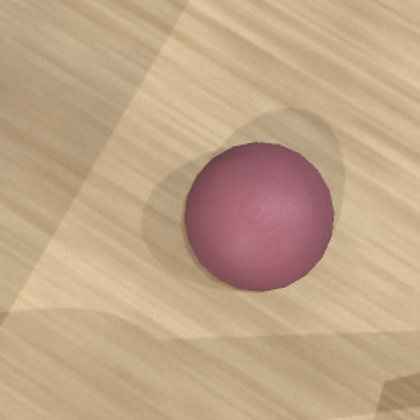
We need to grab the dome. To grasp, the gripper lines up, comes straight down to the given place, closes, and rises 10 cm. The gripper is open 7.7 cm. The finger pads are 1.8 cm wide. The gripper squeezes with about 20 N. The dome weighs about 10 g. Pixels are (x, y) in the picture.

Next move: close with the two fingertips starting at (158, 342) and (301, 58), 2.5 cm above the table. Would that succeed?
No.
